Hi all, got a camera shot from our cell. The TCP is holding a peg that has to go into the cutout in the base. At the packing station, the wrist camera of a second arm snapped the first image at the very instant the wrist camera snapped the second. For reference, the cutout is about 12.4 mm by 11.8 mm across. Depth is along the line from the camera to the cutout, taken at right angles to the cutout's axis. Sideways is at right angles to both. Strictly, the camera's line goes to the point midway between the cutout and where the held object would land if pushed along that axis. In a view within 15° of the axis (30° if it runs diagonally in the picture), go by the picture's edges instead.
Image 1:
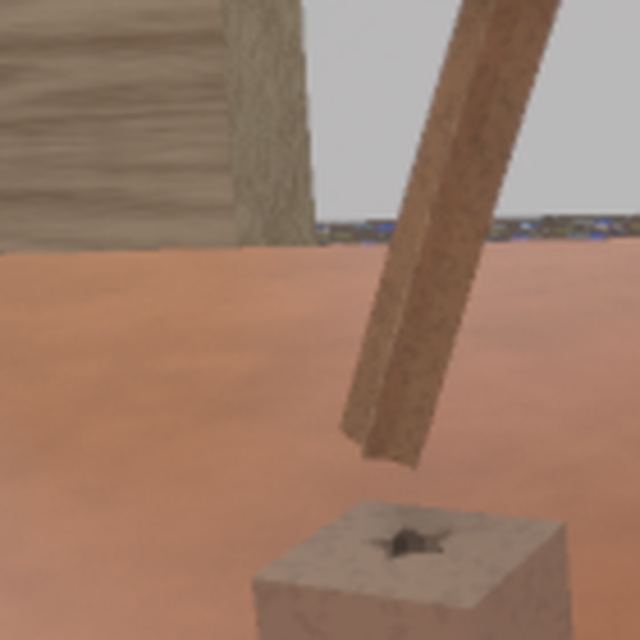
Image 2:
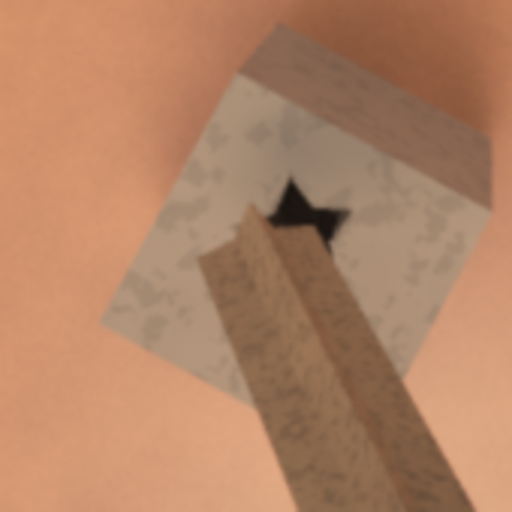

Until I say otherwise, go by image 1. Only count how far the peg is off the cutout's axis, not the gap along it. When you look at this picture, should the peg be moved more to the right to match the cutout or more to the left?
right
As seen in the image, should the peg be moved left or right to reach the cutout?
Right
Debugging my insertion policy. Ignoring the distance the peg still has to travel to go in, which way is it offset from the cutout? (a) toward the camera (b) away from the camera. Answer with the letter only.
b
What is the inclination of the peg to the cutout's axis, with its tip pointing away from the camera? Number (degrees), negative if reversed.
10
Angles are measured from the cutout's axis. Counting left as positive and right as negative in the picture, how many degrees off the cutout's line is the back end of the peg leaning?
-18°
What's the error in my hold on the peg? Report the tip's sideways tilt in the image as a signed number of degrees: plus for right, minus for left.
-18°
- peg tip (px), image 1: [383, 447]
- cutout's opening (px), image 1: [411, 541]
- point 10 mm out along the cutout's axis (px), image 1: [404, 469]
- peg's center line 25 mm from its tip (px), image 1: [432, 274]
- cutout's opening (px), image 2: [296, 238]
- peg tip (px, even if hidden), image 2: [257, 257]
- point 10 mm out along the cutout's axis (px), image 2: [285, 264]
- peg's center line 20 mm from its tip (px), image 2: [301, 350]
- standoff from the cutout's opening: 12.7 mm
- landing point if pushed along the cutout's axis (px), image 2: [272, 225]
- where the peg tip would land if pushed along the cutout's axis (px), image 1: [391, 538]
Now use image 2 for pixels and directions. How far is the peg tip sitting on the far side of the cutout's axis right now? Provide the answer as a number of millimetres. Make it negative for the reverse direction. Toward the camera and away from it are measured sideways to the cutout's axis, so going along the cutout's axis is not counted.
-0.2
